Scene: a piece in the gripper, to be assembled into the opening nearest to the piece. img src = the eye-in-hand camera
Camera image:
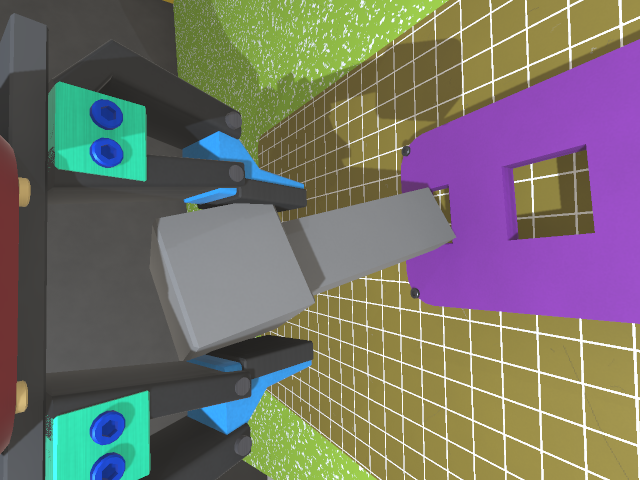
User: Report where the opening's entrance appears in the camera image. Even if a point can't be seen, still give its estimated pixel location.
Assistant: (436, 215)

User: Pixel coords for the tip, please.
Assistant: (431, 218)

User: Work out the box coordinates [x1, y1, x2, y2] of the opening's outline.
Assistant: [422, 183, 451, 245]

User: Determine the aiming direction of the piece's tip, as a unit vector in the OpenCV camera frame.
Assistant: [0.82, -0.23, 0.52]

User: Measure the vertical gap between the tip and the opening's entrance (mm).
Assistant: 4

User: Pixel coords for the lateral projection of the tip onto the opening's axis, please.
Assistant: (429, 215)

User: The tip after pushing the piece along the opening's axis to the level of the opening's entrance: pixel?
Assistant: (438, 219)

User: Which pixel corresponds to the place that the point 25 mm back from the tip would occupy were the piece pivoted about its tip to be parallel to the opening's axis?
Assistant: (391, 217)

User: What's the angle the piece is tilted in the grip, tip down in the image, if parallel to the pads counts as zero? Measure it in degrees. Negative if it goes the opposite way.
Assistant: -14

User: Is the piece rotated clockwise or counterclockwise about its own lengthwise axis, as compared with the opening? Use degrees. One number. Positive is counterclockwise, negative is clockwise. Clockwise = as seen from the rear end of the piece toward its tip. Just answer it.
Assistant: 20

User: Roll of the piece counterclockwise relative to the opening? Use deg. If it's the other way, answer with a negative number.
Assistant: 20

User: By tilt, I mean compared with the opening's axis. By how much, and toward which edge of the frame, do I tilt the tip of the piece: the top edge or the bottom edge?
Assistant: 13° toward the bottom edge

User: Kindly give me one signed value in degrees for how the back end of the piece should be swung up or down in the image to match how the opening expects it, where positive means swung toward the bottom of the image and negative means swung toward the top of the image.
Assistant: -13°

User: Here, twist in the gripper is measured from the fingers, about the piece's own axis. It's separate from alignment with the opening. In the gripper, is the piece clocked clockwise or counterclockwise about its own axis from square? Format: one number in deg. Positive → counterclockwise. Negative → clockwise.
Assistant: 20

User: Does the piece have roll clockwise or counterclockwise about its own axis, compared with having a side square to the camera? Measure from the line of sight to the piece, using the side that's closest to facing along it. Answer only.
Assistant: Counterclockwise

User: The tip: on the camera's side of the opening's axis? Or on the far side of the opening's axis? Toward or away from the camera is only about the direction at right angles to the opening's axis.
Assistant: Camera's side

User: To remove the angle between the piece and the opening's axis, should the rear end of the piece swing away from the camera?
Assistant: Yes

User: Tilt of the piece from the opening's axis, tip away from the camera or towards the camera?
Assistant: Away
